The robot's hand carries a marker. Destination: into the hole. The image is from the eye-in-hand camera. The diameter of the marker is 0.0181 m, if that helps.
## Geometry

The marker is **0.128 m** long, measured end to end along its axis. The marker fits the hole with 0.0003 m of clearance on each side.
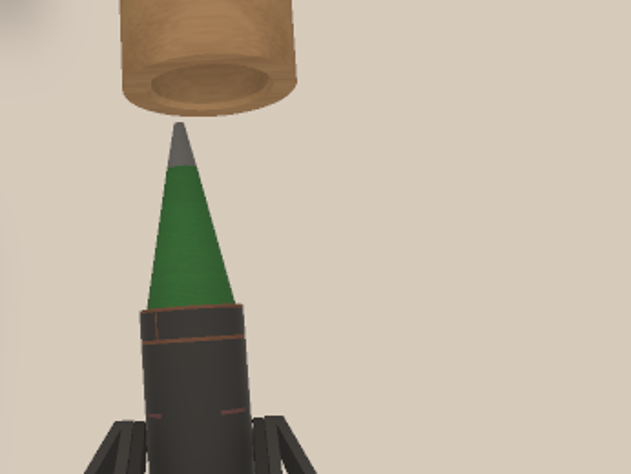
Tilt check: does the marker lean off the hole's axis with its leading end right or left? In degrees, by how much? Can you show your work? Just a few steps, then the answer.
Leading end at [179, 123]
50 mm back along its center line: [197, 408]
If it were straight, that would be at [191, 409]
The difference has a component of 5.9 px right
At about 5.89 px/mm, that's 5.9 / 5.89 = 1.0 mm
Its tail end leans asin(1.0 / 50) = 1° that way, so its leading end points left
=> left, 1 degree

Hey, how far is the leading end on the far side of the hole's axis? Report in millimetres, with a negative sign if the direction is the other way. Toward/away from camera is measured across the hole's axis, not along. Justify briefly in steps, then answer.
Leading end at [179, 123], hole at [209, 88]
Gap along the axis ≈ 0.2 mm
Pushed straight in, it lands at [178, 122]
Its miss has a component of 32.2 px to the far side
Scale that way ≈ 2.01 px/mm
Offset = 32.2 / 2.01 = 16.0 mm
=> 16.0

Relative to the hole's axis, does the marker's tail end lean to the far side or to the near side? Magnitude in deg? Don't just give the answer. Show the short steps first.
If it were straight, the marker would be seen about 72° from end-on
It's seen about 75° from end-on
Its tail end leans 75 - 72 = 3° to the far side, so its leading end points to the near side
=> far side, 3 degrees
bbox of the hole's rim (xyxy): [151, 65, 268, 108]
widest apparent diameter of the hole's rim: 117 px
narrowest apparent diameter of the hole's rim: 42 px
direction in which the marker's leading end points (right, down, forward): [-0.07, -0.99, 0.10]
